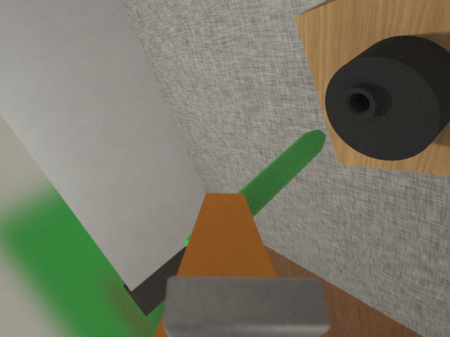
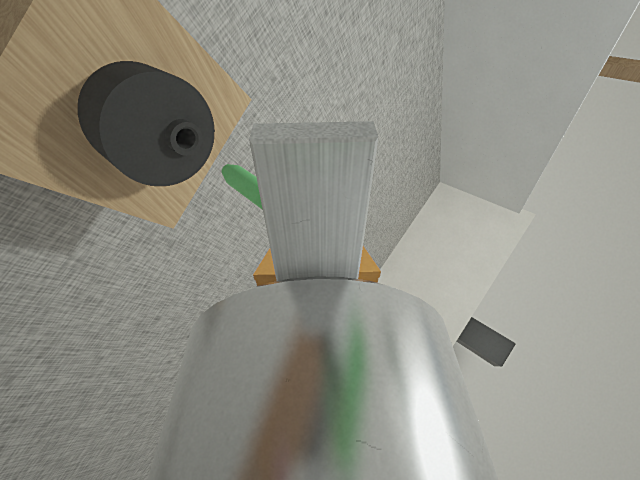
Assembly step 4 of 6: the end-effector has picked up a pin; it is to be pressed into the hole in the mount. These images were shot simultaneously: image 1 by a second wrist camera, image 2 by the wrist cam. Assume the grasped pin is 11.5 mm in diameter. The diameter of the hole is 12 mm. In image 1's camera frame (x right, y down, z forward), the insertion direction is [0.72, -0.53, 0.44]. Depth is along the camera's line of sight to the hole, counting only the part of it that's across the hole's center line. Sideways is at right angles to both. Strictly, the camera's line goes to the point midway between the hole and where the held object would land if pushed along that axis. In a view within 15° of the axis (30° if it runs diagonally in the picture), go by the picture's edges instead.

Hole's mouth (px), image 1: [358, 104]
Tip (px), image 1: [319, 135]
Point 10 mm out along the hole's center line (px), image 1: [348, 112]
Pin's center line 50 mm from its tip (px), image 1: [252, 197]
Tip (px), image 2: [227, 170]
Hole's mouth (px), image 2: [187, 139]
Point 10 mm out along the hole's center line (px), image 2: [196, 144]
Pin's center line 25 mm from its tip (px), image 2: [255, 190]
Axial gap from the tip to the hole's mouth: 0.0402 m
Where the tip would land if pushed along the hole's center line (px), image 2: [187, 146]
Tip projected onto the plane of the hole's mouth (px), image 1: [362, 99]

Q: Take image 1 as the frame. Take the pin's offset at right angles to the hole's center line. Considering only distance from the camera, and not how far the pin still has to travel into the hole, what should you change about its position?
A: Move it farther from the camera

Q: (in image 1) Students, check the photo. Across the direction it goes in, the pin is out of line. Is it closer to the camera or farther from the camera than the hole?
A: Closer

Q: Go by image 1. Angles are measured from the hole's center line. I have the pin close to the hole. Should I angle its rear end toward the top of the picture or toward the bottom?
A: Top

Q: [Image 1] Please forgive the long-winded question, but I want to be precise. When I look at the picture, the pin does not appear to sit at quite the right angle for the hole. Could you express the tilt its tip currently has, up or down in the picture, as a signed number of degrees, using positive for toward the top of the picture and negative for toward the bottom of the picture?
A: +2°

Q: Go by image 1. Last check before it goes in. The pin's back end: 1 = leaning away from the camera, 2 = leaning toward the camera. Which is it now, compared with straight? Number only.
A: 2

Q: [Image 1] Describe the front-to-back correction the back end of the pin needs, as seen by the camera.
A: Leaning away from the camera
